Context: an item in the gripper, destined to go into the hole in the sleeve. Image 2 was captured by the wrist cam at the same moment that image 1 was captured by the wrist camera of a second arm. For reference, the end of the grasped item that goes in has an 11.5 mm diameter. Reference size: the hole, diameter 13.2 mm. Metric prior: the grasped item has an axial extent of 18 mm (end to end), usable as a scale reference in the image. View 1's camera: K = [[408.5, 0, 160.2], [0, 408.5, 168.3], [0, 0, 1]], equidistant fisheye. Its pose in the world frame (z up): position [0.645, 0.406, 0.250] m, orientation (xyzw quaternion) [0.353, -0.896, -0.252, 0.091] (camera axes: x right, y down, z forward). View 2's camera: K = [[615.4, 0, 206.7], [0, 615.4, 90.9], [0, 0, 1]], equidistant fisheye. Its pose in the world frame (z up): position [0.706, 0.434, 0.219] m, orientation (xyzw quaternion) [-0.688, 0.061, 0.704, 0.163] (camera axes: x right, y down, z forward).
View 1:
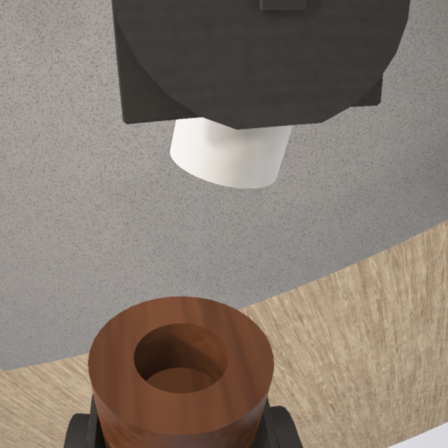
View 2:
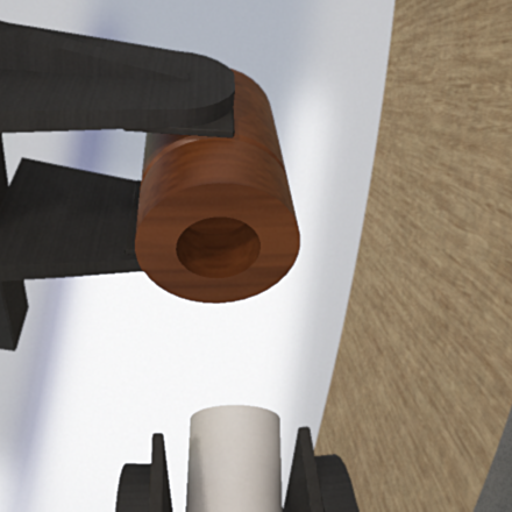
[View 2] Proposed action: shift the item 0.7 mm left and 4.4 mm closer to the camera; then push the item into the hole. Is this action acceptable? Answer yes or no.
No. Tilt the item's tail end 4.0 deg right and 10.2 deg closer to the camera, pivoting on its tip. Then make that move, and slide it straight in.
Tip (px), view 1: (224, 161)
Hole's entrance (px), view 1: (181, 355)
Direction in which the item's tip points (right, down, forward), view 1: [-0.17, 0.89, 0.43]
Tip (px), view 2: (234, 420)
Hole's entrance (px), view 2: (218, 249)
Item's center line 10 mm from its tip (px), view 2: (234, 493)
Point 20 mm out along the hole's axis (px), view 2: (224, 350)
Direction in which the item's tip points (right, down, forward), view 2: [0.03, -0.63, 0.78]
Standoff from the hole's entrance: 28.3 mm
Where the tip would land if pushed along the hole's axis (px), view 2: (224, 268)
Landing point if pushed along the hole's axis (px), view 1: (211, 347)
